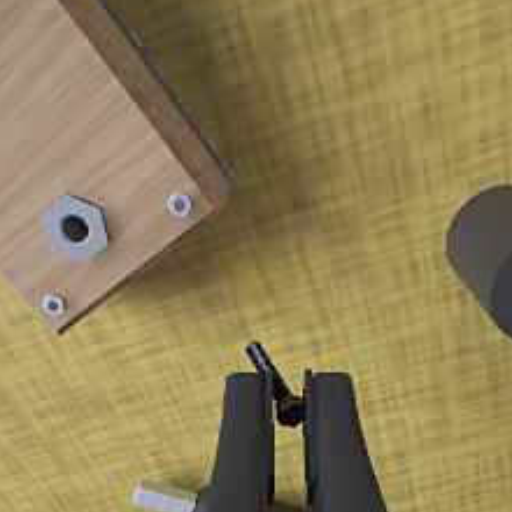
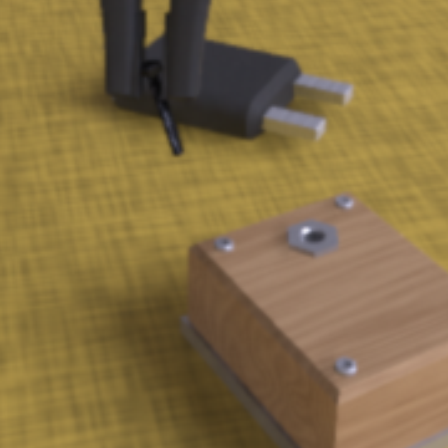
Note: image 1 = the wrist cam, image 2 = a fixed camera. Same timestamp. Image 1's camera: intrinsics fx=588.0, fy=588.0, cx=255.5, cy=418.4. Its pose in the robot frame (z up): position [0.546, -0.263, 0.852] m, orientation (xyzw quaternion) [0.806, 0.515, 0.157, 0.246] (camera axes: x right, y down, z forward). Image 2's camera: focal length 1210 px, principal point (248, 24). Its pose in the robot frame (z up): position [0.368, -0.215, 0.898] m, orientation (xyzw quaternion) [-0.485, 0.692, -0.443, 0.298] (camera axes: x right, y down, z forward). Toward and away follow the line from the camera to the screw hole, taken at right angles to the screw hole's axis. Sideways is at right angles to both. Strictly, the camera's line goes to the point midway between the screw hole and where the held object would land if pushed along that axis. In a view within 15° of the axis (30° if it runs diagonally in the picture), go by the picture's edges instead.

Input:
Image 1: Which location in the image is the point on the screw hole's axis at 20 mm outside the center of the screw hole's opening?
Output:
(39, 270)
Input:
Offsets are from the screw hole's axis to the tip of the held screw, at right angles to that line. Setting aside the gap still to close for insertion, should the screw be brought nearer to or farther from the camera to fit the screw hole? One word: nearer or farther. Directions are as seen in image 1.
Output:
nearer
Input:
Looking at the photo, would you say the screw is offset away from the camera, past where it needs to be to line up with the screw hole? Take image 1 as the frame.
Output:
Yes
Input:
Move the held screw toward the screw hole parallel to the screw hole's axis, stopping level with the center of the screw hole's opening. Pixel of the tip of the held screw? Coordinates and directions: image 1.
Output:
(253, 332)
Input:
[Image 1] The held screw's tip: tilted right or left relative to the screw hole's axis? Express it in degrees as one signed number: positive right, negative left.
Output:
-14.9
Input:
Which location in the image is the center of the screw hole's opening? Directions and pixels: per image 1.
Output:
(74, 230)
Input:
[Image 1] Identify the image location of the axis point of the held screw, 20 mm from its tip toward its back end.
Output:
(287, 404)
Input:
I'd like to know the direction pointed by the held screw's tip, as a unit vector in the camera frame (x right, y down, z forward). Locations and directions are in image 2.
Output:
[0.26, 0.88, 0.39]
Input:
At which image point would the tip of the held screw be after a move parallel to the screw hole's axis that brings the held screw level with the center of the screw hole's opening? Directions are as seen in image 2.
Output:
(178, 177)
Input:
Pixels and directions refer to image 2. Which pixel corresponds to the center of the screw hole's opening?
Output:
(313, 235)
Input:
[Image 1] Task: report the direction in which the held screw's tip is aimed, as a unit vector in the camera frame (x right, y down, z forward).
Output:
[-0.28, -0.54, 0.79]
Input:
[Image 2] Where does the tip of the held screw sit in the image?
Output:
(178, 153)
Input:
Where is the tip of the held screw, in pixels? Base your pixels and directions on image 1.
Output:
(253, 347)
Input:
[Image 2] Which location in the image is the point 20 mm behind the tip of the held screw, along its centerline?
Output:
(153, 76)
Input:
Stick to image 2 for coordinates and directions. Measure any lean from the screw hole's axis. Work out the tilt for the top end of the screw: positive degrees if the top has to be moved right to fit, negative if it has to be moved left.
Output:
+15.9°
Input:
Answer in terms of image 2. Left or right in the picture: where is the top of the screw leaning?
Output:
Left
